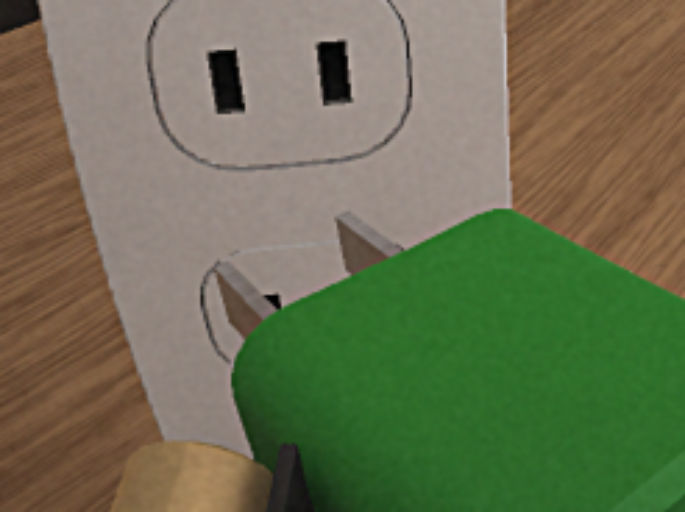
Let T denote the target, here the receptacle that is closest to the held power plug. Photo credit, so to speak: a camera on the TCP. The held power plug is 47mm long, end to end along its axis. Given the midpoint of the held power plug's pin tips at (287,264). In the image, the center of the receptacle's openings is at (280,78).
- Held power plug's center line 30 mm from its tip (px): (502,442)
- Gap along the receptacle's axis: 29 mm
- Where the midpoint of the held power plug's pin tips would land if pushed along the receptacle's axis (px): (280,113)

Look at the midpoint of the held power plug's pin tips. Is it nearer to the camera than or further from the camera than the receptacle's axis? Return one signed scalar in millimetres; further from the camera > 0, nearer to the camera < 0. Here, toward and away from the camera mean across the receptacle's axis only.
+5

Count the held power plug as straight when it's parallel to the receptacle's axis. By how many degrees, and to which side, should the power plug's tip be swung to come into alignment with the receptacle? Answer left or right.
27 degrees, right

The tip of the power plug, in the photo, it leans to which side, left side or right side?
left

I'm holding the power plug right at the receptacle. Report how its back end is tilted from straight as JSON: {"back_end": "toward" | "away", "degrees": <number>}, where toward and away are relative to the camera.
{"back_end": "toward", "degrees": 8}

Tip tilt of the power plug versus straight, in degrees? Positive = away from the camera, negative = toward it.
+8°

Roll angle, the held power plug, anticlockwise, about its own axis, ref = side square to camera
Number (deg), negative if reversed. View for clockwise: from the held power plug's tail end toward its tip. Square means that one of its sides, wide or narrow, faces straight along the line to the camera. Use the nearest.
-29
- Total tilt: 28°
